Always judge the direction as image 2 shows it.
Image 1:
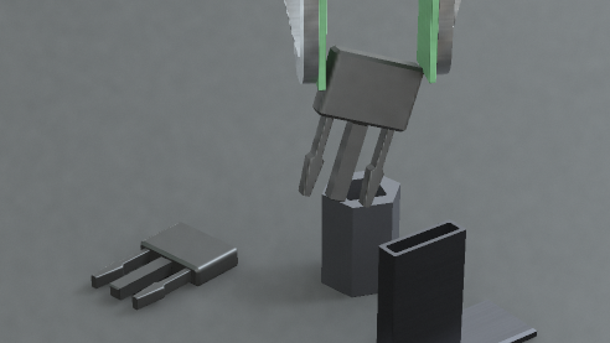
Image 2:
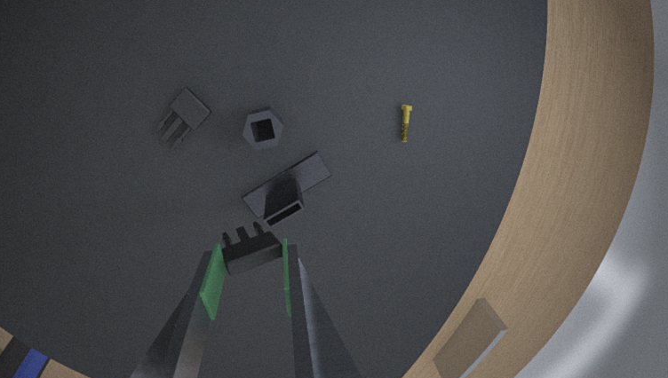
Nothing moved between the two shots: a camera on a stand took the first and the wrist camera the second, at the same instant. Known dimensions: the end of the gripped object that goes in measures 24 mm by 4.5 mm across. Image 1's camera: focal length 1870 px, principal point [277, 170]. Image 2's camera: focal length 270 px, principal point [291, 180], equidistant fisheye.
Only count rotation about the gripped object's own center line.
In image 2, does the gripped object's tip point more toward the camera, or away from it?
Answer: Away

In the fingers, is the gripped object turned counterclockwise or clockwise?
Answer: Counterclockwise
